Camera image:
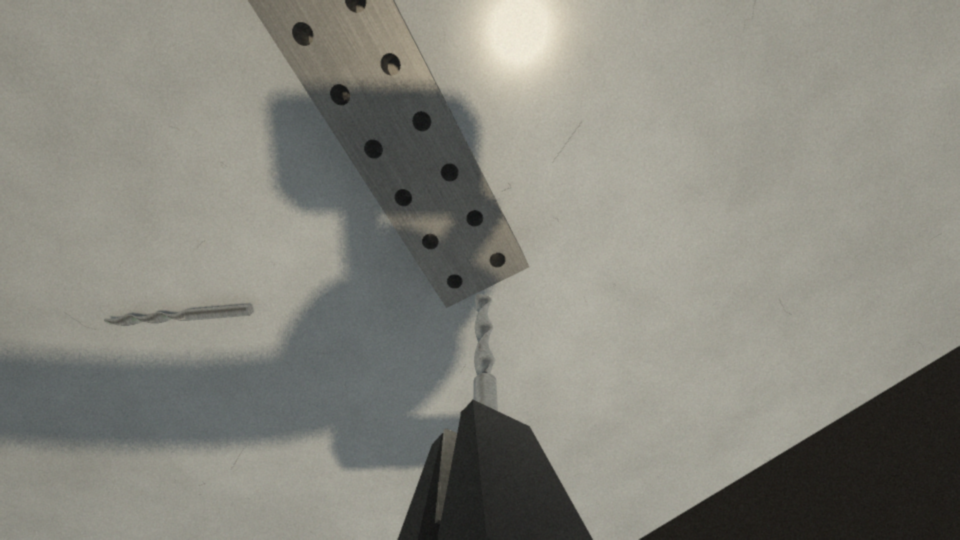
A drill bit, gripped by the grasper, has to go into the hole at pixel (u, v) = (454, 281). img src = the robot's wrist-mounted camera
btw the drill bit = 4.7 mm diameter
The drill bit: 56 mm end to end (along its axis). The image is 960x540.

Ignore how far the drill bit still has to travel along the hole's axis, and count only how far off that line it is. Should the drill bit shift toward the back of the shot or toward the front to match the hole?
Toward the back
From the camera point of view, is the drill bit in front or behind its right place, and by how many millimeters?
In front, 11.4 mm
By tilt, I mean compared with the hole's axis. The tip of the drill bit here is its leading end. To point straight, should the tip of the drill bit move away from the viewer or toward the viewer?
away
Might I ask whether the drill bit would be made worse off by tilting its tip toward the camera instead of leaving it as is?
Yes
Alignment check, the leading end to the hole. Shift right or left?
left
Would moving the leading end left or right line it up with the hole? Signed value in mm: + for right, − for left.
-8.8
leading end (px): (483, 297)
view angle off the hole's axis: 25°
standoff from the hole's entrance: 35.9 mm
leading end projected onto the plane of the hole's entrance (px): (477, 251)
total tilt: 6°
